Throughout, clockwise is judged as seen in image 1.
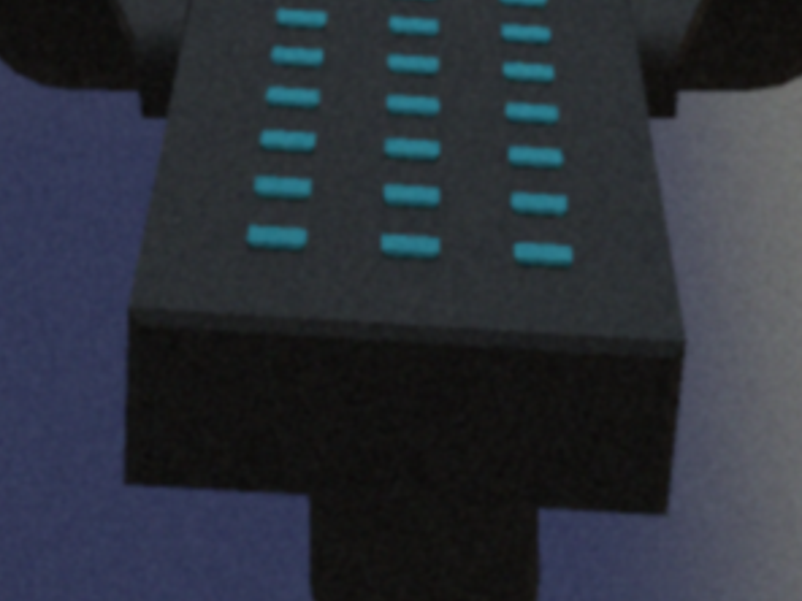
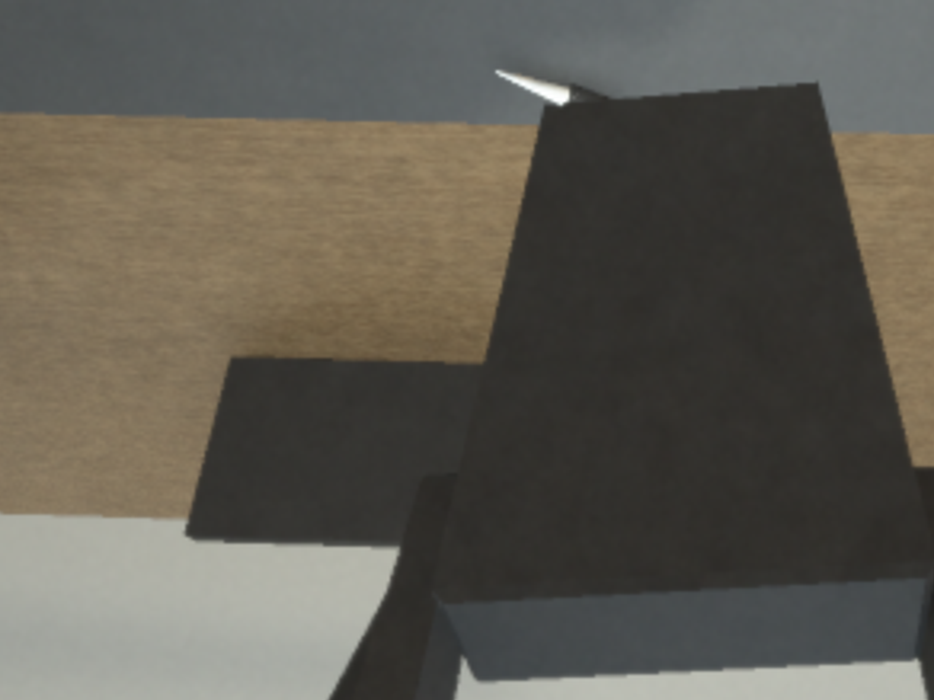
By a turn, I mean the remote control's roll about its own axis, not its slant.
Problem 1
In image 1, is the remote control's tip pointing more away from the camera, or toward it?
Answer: Toward
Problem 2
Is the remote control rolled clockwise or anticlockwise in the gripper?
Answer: Clockwise
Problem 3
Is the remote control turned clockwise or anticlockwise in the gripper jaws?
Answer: Clockwise
